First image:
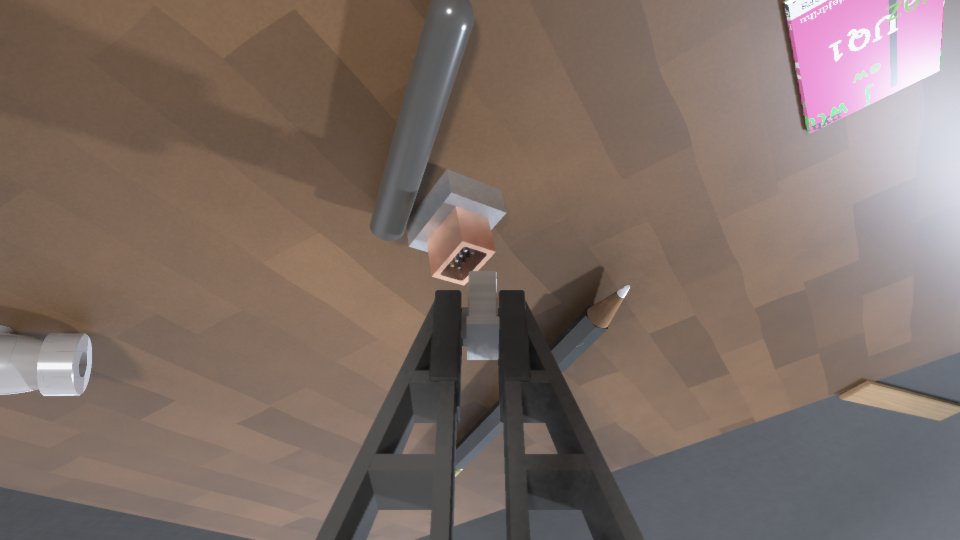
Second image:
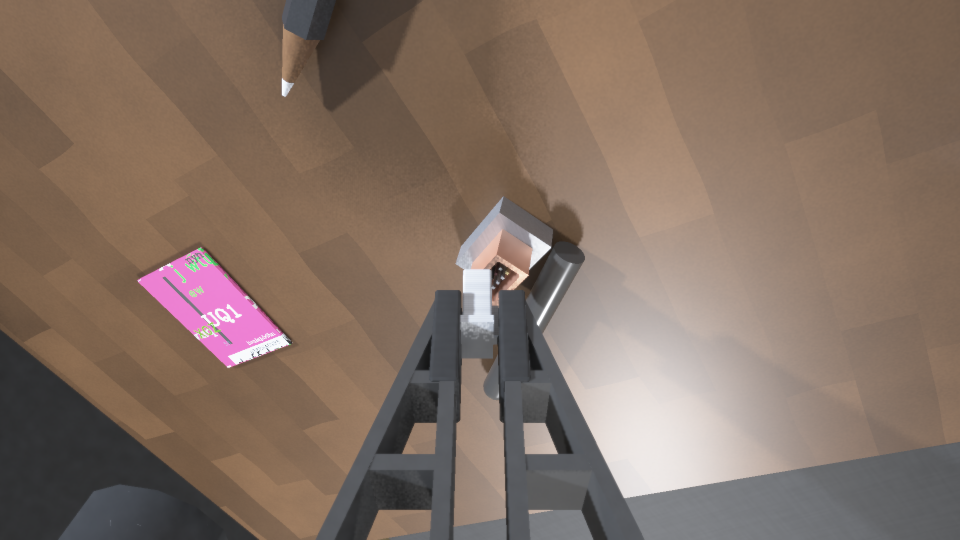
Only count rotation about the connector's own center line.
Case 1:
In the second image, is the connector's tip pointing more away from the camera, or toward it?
away
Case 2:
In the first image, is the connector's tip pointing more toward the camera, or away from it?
away
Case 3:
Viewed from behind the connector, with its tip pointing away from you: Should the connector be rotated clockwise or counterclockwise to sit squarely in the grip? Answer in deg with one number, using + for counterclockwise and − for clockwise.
0
